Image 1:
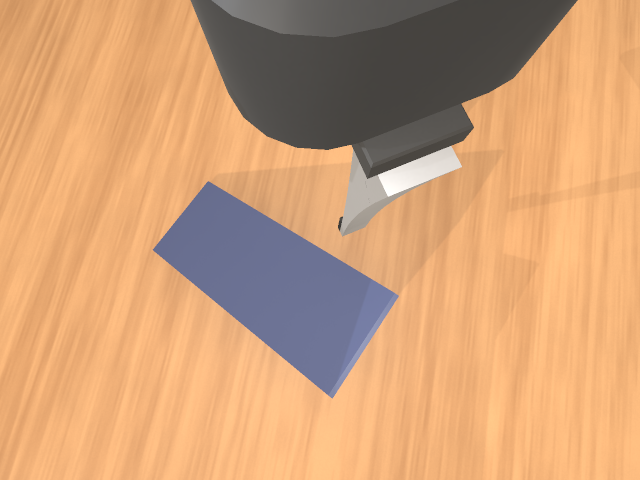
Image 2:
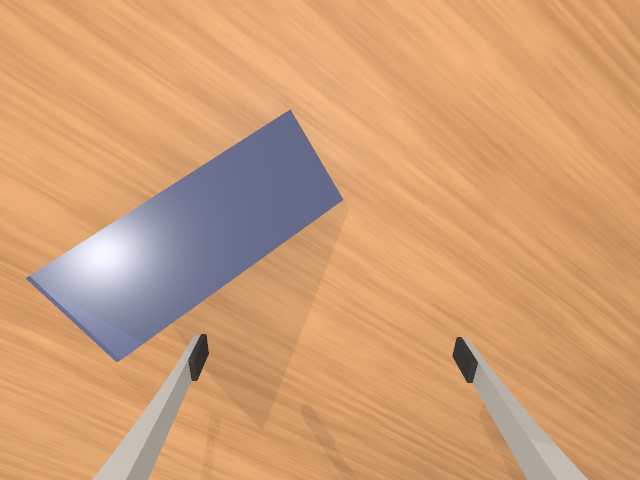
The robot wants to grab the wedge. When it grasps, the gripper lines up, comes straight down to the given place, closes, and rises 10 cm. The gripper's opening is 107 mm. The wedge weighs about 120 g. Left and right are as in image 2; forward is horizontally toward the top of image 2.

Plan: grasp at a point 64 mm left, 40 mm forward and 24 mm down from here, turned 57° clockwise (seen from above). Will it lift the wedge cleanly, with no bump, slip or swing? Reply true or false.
true
